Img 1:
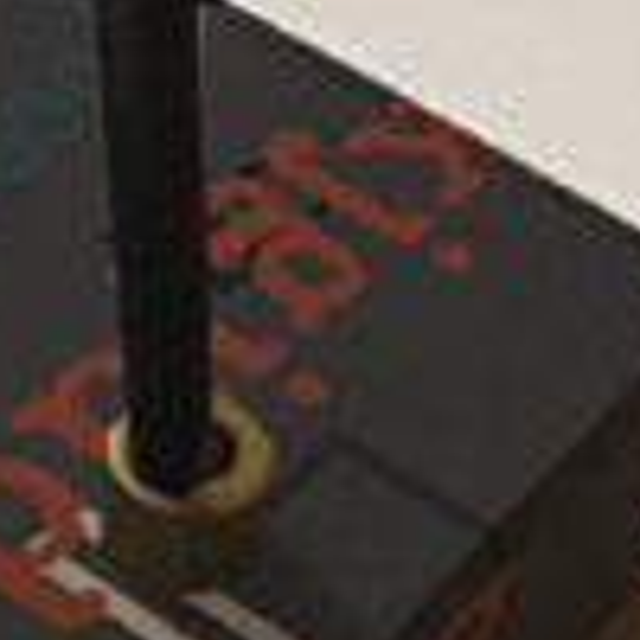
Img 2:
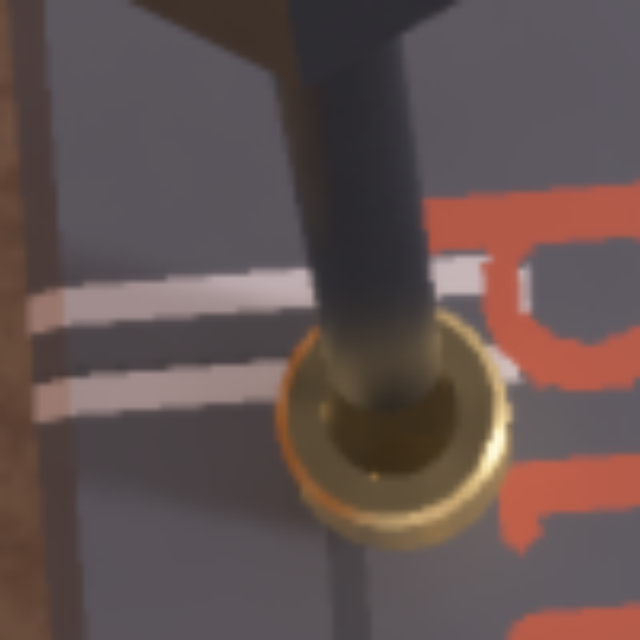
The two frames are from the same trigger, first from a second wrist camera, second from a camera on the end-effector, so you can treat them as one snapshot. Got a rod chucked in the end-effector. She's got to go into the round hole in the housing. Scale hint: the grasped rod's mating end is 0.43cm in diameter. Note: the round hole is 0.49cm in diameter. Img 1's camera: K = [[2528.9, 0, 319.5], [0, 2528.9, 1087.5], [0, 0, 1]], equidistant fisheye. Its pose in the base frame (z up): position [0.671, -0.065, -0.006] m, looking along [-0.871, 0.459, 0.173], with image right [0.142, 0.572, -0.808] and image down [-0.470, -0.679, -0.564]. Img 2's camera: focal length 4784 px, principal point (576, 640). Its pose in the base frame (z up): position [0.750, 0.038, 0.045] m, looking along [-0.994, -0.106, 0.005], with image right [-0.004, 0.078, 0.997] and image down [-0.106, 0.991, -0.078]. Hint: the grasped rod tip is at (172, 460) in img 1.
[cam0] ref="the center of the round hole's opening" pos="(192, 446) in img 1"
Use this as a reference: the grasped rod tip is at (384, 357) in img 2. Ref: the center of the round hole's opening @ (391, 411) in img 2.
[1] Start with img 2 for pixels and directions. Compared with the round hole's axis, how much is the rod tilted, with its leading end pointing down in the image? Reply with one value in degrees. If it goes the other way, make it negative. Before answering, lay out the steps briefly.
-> Leading end at (384, 357)
20 mm back along its center line: (349, 135)
If it were straight, that would be at (358, 256)
The difference has a component of 123.3 px up in the image
At about 30.29 px/mm, that's 123.3 / 30.29 = 4.1 mm
Its rear end leans asin(4.1 / 20) = 12° that way, so its leading end points down in the image
=> 12
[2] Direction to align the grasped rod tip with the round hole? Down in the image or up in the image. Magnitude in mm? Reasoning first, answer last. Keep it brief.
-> Leading end at (384, 357), round hole at (391, 411)
Gap along the axis ≈ 0.6 mm
Pushed straight in, it lands at (385, 360)
Its miss has a component of 50.6 px up in the image
Scale that way ≈ 26.96 px/mm
Offset = 50.6 / 26.96 = 1.9 mm
=> down, 1.9 mm
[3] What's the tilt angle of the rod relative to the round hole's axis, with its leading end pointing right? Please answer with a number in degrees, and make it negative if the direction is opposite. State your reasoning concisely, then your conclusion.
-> Leading end at (384, 357)
20 mm back along its center line: (349, 135)
If it were straight, that would be at (358, 256)
The difference has a component of 9.8 px left
At about 30.76 px/mm, that's 9.8 / 30.76 = 0.3 mm
Its rear end leans asin(0.3 / 20) = 1° that way, so its leading end points right
=> 1
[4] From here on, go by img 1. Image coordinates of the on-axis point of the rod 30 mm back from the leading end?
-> (151, 60)
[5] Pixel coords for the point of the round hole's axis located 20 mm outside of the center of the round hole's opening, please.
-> (239, 150)
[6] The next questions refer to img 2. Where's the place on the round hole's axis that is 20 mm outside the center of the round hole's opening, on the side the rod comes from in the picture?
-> (365, 316)
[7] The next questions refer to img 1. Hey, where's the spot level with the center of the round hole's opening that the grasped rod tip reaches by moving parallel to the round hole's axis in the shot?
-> (171, 468)
